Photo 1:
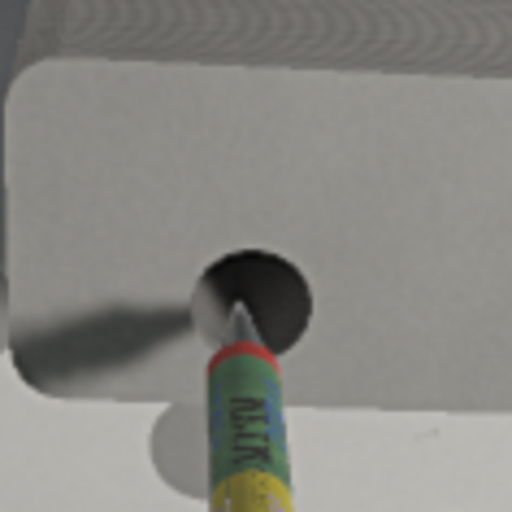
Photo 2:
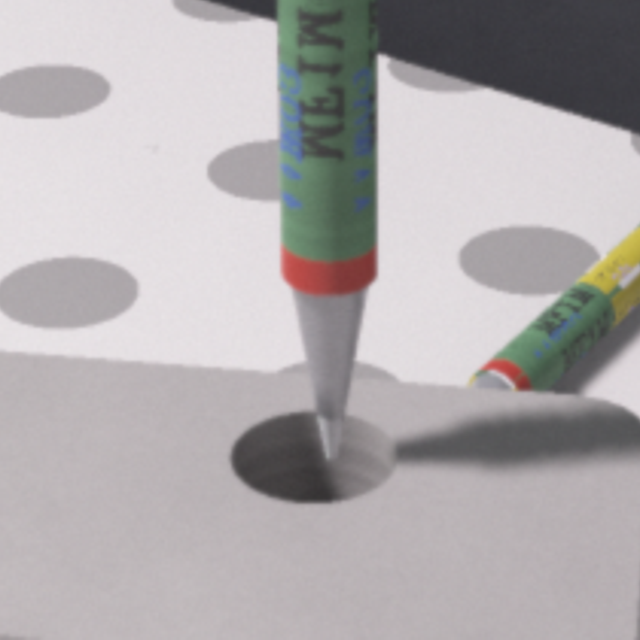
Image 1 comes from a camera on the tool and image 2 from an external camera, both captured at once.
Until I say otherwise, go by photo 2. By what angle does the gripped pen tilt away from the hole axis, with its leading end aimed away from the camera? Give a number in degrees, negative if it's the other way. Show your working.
Leading end at (331, 457)
30 mm back along its center line: (328, 127)
If it were straight, that would be at (328, 128)
The difference has a component of 1.0 px away from the camera
At about 5.63 px/mm, that's 1.0 / 5.63 = 0.2 mm
Its tail end leans asin(0.2 / 30) = 0° that way
Answer: 0
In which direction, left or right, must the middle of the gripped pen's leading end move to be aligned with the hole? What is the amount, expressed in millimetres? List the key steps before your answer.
Leading end at (331, 457), hole at (314, 456)
Gap along the axis ≈ 0.2 mm
Pushed straight in, it lands at (331, 459)
Its miss has a component of 17.5 px right
Scale that way ≈ 12.16 px/mm
Offset = 17.5 / 12.16 = 1.4 mm
Answer: 1.4 mm left
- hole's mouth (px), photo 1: (251, 306)
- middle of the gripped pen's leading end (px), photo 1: (238, 305)
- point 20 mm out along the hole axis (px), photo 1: (257, 389)
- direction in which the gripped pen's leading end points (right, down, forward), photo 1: [-0.05, -0.55, 0.84]
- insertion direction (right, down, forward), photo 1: [-0.05, -0.54, 0.84]
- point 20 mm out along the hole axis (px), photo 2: (311, 240)
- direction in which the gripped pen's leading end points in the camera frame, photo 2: [0.01, 0.95, 0.31]
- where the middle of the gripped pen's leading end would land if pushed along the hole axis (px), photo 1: (238, 304)
